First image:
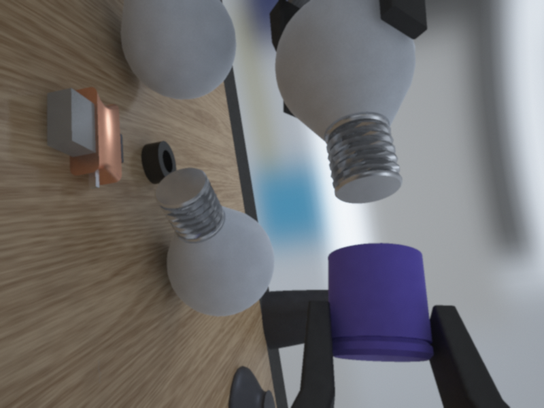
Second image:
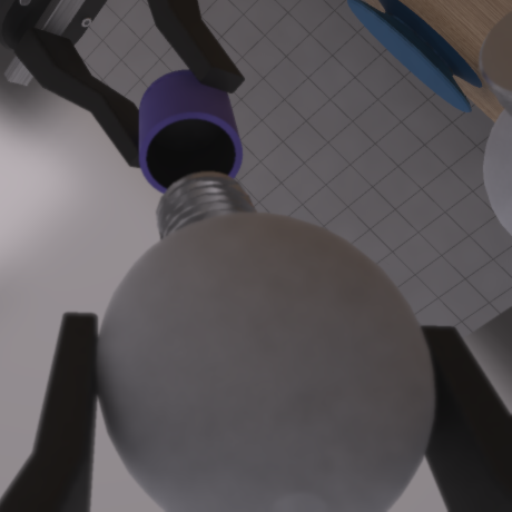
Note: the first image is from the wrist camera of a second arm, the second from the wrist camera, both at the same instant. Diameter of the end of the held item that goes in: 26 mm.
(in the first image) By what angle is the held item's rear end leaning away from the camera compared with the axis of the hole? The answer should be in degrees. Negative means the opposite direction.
-2
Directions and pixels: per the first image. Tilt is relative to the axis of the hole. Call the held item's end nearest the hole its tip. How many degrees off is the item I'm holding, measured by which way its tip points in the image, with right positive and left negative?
7°
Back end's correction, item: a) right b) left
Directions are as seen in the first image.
a
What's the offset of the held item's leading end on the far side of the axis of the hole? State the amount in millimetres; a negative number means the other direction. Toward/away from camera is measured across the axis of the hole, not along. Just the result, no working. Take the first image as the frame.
2
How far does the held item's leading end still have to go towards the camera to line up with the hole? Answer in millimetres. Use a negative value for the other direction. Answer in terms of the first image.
2
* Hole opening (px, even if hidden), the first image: (373, 257)
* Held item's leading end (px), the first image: (368, 190)
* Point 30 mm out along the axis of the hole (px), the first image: (369, 179)
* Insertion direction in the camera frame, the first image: [-0.05, 0.91, -0.41]
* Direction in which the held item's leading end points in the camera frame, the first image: [0.08, 0.91, -0.41]
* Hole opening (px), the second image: (190, 157)
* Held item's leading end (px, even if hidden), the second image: (203, 212)
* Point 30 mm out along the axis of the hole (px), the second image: (198, 216)
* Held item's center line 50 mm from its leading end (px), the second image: (242, 334)
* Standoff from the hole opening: 26 mm
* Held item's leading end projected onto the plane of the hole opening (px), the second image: (196, 160)
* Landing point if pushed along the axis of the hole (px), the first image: (372, 259)
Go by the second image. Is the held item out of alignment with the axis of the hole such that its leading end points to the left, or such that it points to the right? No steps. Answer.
Left
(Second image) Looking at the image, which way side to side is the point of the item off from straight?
Left
